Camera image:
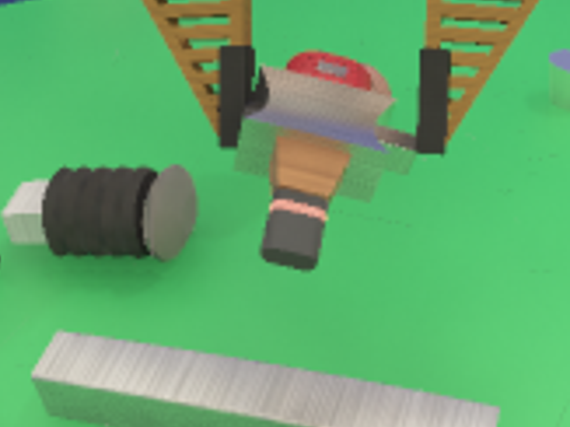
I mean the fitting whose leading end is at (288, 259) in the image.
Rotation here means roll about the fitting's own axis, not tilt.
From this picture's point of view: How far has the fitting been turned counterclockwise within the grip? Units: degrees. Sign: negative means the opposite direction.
-17

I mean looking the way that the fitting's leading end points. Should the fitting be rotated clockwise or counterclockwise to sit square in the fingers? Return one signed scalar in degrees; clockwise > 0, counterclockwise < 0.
17

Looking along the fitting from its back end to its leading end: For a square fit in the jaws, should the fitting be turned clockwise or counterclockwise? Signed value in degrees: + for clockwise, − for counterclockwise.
17
